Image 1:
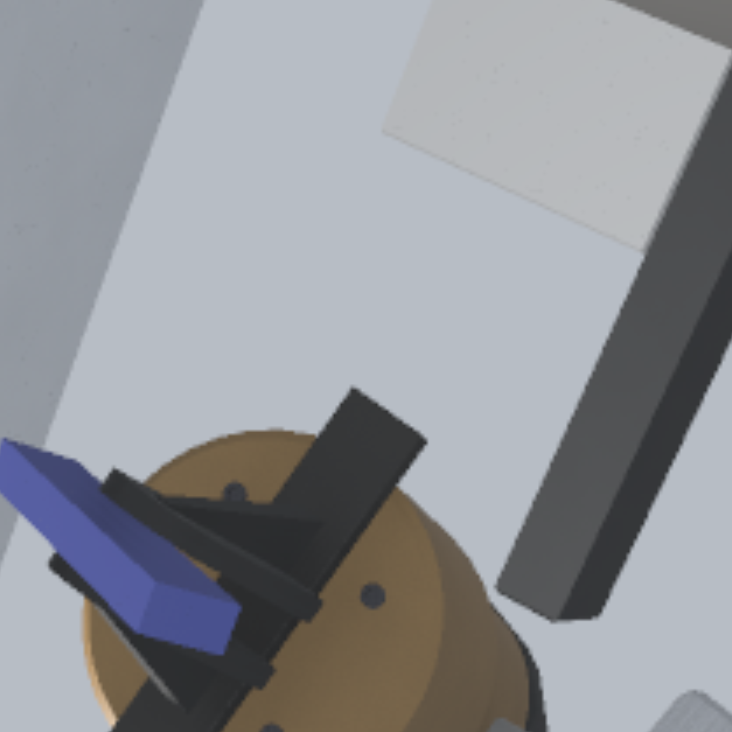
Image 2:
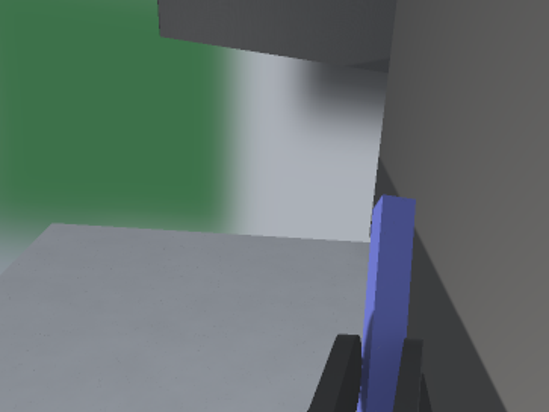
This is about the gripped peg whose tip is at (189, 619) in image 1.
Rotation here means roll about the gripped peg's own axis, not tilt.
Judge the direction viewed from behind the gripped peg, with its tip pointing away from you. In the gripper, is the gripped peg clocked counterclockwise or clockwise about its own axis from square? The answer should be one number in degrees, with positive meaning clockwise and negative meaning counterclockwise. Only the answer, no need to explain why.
16
